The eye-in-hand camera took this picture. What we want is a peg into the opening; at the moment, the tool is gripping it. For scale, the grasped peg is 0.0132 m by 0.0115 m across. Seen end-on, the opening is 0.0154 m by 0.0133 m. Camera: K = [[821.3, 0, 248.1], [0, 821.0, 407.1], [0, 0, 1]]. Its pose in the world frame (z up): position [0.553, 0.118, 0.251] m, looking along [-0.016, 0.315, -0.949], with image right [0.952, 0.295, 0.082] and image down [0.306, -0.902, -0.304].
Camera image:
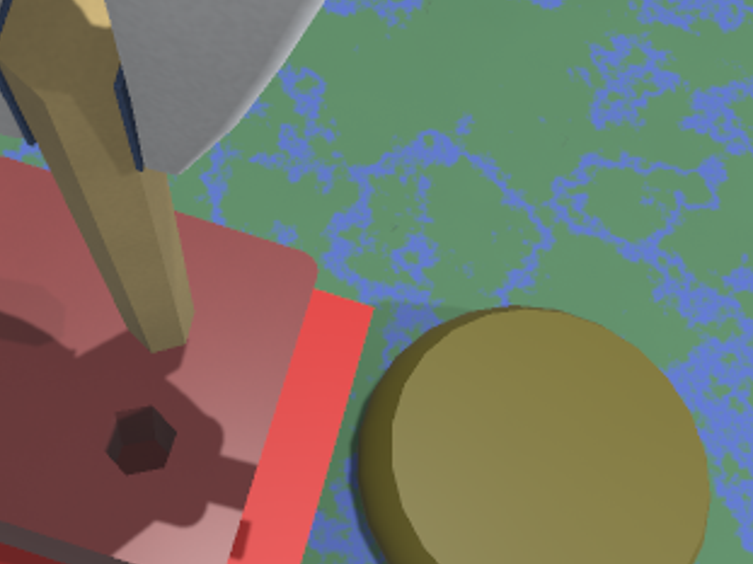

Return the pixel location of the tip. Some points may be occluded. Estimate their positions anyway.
(161, 320)

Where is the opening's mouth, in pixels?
(139, 439)

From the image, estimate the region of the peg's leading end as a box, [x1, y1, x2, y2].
[129, 290, 193, 351]

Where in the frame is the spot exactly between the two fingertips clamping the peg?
(96, 122)

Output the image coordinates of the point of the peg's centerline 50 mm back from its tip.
(122, 205)

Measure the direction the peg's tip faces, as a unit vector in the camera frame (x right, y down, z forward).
[0.00, 0.20, 0.98]

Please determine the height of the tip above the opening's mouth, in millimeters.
13.2 mm

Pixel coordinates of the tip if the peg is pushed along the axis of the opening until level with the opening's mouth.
(162, 346)

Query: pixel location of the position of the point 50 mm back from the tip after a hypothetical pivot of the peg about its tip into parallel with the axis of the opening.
(154, 170)

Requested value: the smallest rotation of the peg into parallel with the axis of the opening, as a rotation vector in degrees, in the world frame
[-7, 3, 0]

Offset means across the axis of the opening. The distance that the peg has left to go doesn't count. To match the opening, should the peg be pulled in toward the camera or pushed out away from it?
Pulled in

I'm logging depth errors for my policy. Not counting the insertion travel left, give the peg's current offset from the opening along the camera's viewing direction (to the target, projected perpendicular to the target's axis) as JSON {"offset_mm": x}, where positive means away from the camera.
{"offset_mm": 19.5}

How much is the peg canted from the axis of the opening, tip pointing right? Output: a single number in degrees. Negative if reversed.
+5.4

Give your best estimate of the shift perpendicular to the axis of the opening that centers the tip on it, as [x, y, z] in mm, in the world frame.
[2.1, -20.4, 0.0]

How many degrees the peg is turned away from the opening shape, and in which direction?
3.4° counterclockwise

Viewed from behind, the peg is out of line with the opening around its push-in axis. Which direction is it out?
Counterclockwise

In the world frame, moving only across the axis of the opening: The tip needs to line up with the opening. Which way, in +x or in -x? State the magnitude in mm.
+x, 2.1 mm

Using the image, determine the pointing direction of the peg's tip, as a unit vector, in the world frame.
[0.05, 0.13, -0.99]

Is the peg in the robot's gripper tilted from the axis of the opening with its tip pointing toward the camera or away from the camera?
Away

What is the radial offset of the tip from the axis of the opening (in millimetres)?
20.5 mm
